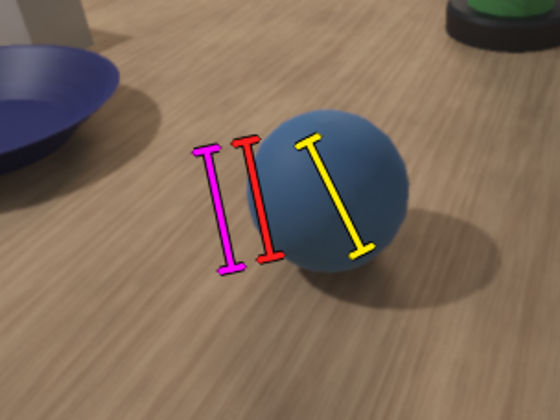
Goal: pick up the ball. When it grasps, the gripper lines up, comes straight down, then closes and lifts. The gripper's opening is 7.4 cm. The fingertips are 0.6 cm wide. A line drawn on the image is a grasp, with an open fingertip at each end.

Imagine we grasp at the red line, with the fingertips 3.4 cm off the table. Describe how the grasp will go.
It slips out as the fingers close.
